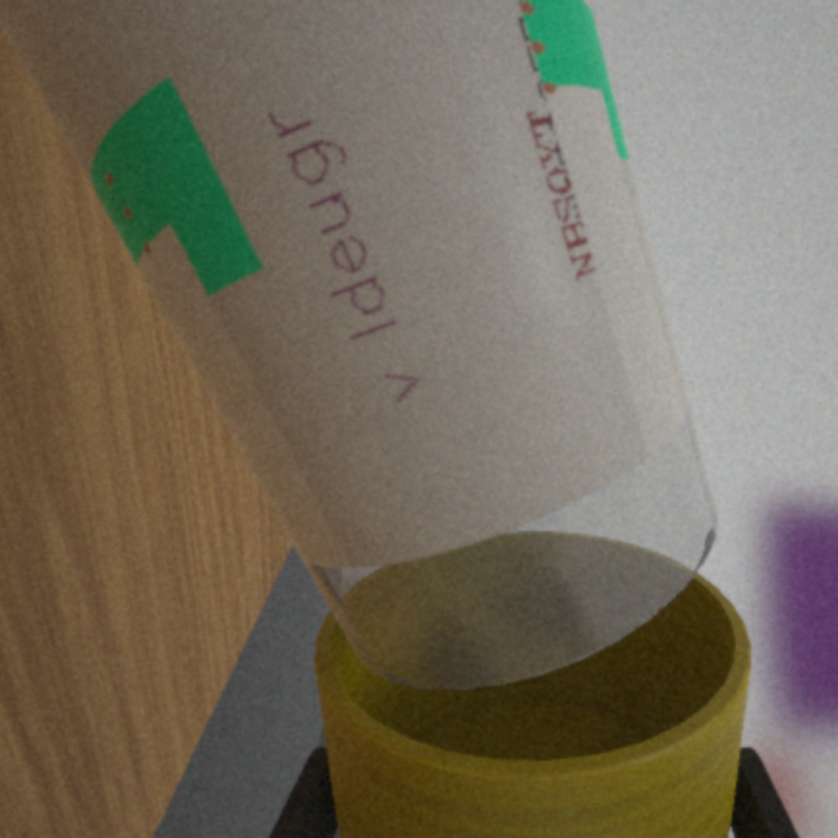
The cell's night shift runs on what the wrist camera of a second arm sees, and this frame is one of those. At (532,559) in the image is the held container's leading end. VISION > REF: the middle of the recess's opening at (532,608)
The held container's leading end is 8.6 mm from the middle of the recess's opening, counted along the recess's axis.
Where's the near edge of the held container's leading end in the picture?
(537,675)
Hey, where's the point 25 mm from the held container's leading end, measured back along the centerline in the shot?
(472,408)
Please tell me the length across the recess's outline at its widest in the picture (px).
404
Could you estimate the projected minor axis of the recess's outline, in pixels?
225
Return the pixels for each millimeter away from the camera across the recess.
3.3
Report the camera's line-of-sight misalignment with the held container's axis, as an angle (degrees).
63
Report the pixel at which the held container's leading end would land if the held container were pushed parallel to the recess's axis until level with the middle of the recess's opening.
(532,609)
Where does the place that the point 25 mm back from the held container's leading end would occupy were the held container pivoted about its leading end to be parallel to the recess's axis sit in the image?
(531,396)
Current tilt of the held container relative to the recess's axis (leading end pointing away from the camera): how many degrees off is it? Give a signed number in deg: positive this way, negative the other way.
3
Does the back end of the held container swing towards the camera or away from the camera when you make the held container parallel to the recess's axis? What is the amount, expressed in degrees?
3° away
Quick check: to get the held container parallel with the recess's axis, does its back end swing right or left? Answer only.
right
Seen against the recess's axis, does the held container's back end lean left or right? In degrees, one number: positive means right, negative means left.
-19
